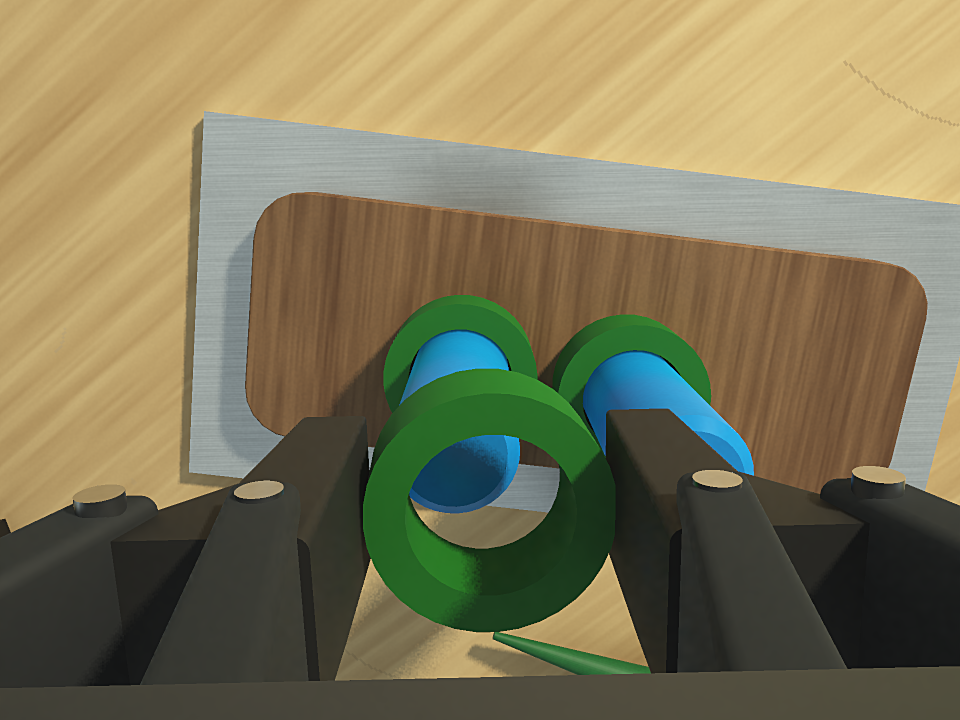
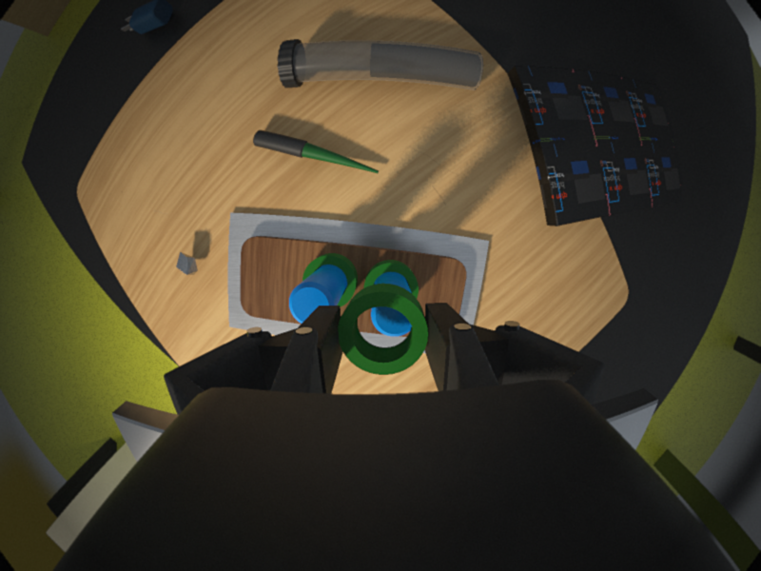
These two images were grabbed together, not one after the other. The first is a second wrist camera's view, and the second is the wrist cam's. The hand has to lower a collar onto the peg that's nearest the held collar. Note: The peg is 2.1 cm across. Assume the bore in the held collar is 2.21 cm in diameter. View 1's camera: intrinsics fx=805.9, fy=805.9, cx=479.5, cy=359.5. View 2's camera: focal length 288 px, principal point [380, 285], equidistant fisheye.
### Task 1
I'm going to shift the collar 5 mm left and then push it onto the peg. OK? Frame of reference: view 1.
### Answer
Not yet. Tilt the collar's rear end 4° left, pivoting on its leading end. Then make that move, and slide it straight on.
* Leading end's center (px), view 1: [484, 477]
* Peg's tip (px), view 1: [453, 455]
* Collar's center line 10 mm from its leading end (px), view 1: [489, 505]
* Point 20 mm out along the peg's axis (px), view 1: [448, 507]
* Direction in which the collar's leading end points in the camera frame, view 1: [-0.06, -0.22, 0.97]
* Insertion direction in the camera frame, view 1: [0.00, -0.22, 0.98]
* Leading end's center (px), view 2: [384, 322]
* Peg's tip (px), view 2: [395, 316]
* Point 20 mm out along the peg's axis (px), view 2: [397, 333]
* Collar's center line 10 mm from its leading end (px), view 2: [383, 331]
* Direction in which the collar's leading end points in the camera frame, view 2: [0.06, -0.22, 0.97]
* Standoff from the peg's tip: 9 mm
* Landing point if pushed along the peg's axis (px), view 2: [384, 315]
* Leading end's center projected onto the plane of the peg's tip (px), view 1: [483, 457]
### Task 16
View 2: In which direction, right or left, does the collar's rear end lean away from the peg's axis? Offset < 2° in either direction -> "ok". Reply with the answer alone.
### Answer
Left
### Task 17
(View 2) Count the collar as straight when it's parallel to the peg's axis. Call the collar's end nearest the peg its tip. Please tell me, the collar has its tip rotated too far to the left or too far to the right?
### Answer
Too far to the right.
